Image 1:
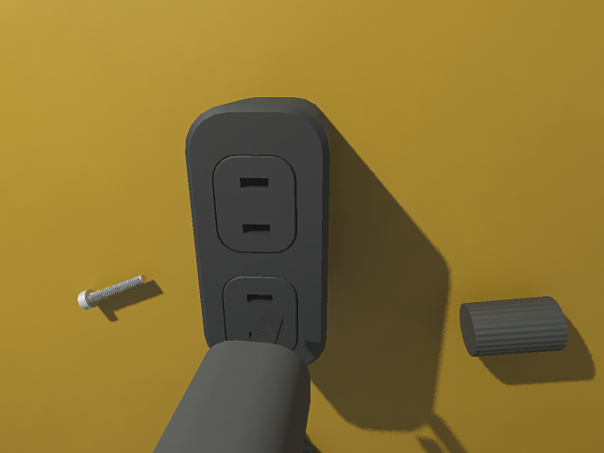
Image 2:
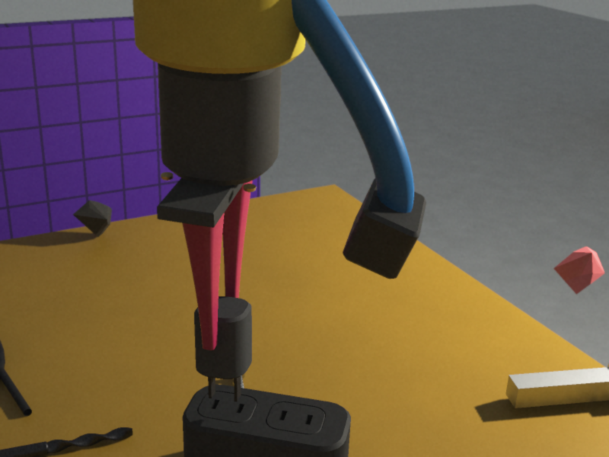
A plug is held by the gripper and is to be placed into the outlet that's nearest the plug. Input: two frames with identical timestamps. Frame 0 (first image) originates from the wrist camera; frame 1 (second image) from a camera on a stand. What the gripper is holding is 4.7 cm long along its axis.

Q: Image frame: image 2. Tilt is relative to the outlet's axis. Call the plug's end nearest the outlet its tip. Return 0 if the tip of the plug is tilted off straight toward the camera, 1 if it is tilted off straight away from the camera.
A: 0
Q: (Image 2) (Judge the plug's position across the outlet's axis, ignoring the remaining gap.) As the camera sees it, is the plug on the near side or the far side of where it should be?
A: the near side
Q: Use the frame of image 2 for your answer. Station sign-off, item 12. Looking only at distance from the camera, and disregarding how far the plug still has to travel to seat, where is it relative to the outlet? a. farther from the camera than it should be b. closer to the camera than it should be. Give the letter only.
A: b
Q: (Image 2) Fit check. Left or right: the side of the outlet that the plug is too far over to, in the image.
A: Left
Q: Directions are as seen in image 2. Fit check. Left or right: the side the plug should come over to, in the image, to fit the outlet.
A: Right
